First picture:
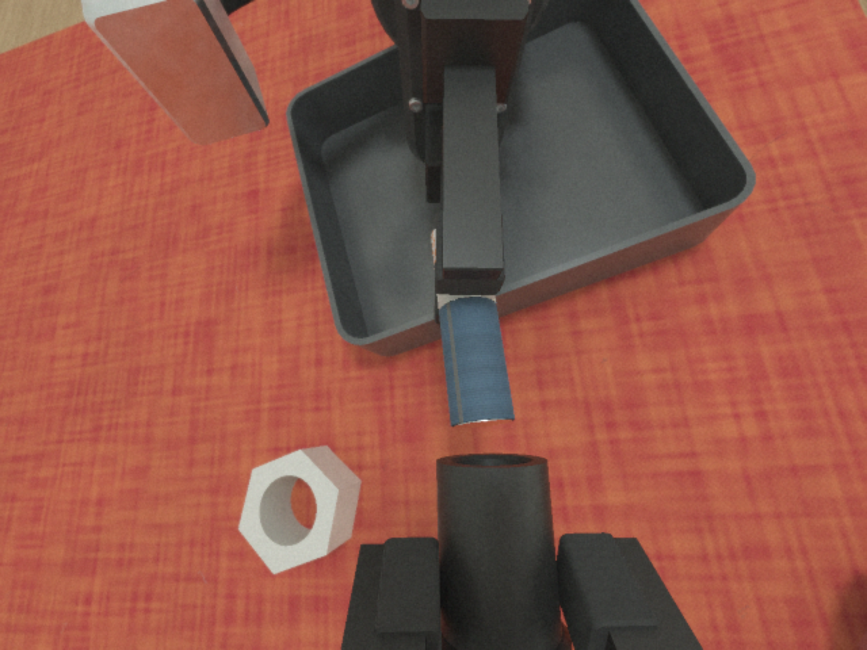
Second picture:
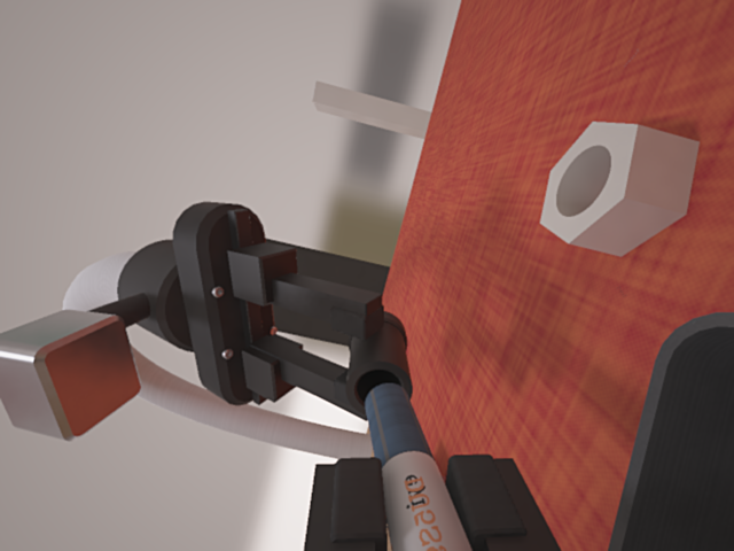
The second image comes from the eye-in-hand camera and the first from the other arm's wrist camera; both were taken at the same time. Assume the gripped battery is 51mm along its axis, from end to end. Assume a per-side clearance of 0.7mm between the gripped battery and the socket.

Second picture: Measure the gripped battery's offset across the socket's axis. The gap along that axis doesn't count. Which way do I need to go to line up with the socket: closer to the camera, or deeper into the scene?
Deeper into the scene.

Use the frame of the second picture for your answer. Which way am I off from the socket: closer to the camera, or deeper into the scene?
Closer to the camera.

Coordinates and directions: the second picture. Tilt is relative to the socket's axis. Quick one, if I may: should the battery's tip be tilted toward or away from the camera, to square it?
Toward

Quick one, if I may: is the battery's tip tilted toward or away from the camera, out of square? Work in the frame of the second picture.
Away

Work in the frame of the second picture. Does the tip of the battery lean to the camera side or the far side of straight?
It leans to the far side, by 4°.

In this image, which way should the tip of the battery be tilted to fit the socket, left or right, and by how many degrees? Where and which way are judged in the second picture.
Right, 8 degrees

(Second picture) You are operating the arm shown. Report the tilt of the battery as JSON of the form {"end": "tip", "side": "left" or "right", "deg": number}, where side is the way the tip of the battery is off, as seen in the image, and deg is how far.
{"end": "tip", "side": "left", "deg": 8}

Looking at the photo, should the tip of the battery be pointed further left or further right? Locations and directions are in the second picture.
It should be pointed further right.

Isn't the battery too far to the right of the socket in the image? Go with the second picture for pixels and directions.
Yes

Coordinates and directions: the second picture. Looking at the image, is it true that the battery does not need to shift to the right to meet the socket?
Yes
